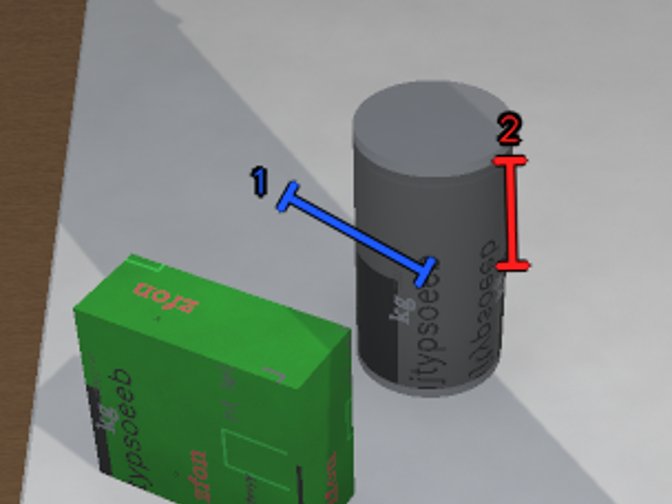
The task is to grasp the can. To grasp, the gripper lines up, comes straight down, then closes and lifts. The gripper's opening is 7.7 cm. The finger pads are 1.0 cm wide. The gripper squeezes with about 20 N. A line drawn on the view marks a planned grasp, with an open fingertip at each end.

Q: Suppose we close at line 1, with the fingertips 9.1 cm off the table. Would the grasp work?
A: No
